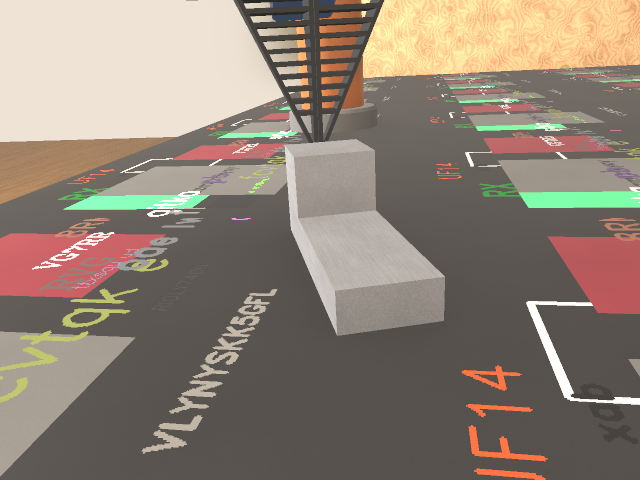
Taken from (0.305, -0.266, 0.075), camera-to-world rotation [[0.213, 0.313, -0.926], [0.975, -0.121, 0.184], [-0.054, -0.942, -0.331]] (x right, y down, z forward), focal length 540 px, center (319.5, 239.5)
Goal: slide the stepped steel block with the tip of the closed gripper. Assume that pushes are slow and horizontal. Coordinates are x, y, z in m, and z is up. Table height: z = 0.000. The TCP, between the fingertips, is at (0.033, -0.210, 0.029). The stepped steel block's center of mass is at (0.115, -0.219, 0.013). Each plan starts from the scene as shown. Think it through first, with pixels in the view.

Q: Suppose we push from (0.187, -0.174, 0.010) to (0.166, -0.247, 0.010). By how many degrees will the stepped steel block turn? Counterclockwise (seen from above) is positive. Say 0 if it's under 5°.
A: Center of mass: (342, 221)
Path: (567, 287) to (292, 293)
Looking along the push, its line passes 0.056 m left of the center of mass.
Pushing on the left turns it clockwise.
Answer: -36

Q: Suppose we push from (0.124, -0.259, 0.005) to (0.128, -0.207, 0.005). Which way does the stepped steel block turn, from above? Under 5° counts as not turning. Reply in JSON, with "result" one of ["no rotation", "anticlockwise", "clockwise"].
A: Center of mass: (342, 221)
Path: (239, 262) to (381, 247)
Looking along the push, its line passes 0.012 m right of the center of mass.
Pushing on the right turns it counterclockwise.
Answer: {"result": "anticlockwise"}

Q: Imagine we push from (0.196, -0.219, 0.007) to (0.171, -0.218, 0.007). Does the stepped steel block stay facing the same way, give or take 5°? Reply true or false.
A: Center of mass: (342, 221)
Path: (426, 341) to (393, 297)
Looking along the push, its line passes 0.003 m right of the center of mass.
That leaves almost no lever to turn it.
Answer: true

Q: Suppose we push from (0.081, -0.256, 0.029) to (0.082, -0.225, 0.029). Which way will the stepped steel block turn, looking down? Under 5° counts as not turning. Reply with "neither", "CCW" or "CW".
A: Center of mass: (342, 221)
Path: (232, 172) to (306, 165)
Looking along the push, its line passes 0.033 m left of the center of mass.
Pushing on the left turns it clockwise.
Answer: CW

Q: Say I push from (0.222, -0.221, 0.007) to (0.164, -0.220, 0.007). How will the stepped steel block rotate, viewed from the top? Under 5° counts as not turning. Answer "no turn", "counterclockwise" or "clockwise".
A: Center of mass: (342, 221)
Path: (467, 403) to (381, 288)
The line of the push goes through the center of mass.
That leaves almost no lever to turn it.
Answer: no turn
